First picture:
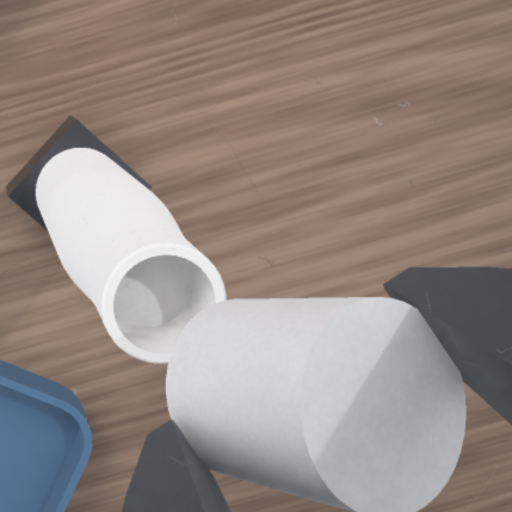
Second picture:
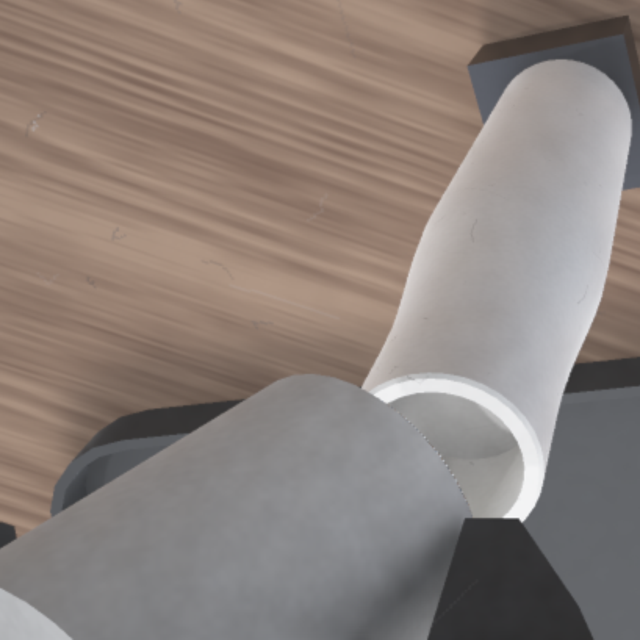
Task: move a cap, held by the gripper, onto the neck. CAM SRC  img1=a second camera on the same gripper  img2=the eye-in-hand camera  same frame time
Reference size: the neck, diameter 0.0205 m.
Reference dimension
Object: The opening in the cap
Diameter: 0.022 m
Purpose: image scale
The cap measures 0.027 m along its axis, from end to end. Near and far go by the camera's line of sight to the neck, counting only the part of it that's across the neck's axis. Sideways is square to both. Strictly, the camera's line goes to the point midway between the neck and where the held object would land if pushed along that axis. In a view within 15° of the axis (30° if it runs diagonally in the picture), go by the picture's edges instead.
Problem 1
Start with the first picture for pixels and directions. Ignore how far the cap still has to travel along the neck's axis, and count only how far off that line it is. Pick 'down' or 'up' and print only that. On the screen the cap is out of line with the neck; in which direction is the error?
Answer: down

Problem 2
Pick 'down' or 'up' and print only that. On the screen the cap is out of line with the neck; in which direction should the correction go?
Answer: up

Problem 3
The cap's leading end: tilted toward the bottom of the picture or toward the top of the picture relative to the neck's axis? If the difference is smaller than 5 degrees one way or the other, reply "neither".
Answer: Down

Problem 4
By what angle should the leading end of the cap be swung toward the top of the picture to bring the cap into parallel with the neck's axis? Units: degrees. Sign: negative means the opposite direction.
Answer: +16

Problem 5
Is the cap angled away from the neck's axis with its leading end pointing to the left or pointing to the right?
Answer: Left

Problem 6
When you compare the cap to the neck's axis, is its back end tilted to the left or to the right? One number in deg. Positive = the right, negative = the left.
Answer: +21

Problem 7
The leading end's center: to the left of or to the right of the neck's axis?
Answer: Right

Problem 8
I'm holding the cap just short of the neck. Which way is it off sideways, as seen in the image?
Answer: Right.
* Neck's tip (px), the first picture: (164, 304)
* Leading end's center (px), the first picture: (238, 386)
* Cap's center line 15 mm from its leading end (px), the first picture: (314, 396)
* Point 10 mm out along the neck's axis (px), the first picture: (178, 324)
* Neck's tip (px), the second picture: (439, 466)
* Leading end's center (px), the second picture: (359, 513)
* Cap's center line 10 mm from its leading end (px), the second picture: (263, 589)
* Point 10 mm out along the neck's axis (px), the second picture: (415, 530)
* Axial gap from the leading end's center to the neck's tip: 19.4 mm
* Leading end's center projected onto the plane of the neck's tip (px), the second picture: (415, 387)
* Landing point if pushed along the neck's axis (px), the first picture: (202, 340)

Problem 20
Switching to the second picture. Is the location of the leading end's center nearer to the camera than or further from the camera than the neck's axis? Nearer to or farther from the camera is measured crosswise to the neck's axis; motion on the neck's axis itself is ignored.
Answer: Nearer

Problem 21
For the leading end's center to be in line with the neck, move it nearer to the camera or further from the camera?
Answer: Further

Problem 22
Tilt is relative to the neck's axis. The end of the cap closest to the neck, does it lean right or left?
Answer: It leans right.
